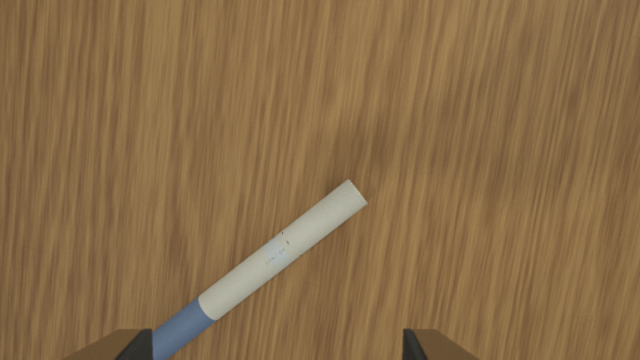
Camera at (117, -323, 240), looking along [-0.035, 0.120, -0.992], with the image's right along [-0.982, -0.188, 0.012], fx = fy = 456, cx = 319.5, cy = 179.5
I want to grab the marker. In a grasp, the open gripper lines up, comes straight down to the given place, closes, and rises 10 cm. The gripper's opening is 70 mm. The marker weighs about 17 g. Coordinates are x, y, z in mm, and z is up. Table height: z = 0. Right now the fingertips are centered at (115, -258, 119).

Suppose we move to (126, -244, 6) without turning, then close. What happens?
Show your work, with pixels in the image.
Open fingertips: (205, 266) and (337, 266)
Their height above the table: 6 mm
Way in: clear.
The fingers overlap it by 10 mm from their tips.
Width at the pads: 37 mm
Once gripped, the pads press on it head-on.
Weight: about 17 g
Center of mass: (252, 273), 5 mm horizontally from the middle of where it's gripped
The pads can hold that.
Answer: It's held firmly, and lifts cleanly.
